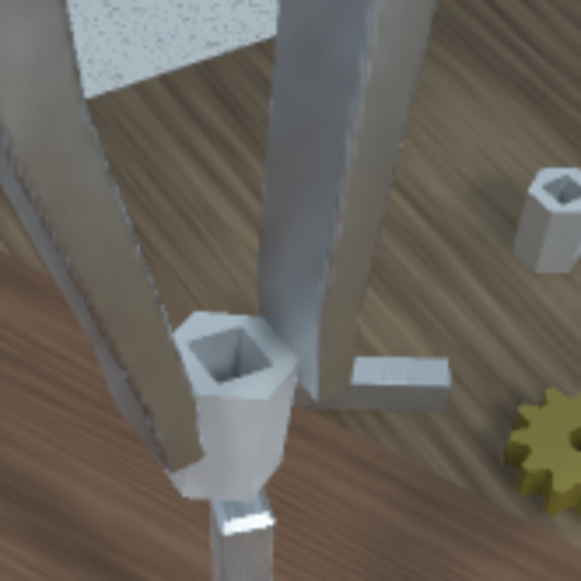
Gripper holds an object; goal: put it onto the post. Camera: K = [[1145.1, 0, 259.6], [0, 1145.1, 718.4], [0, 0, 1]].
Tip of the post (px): [241, 502]
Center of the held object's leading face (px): [216, 459]
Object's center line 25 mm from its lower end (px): [227, 368]
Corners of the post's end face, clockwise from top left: [213, 489], [258, 480], [270, 515], [225, 524]
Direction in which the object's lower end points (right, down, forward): [-0.12, 0.54, 0.83]
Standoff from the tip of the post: 12.7 mm
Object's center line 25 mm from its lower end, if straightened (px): [214, 375]
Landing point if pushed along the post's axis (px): [217, 496]

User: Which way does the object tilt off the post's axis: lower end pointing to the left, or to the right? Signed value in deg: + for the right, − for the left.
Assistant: -6

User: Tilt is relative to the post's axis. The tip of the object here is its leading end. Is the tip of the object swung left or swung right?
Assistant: It's swung left.

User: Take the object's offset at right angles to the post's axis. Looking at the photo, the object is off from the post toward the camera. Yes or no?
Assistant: No

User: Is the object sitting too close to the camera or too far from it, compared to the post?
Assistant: Too far

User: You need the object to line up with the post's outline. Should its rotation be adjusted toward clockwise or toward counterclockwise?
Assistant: It should be adjusted toward clockwise.

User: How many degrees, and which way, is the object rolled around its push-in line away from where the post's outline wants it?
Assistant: 16° counterclockwise.

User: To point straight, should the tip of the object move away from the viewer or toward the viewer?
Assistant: away

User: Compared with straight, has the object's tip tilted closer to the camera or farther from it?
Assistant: Closer to the camera.
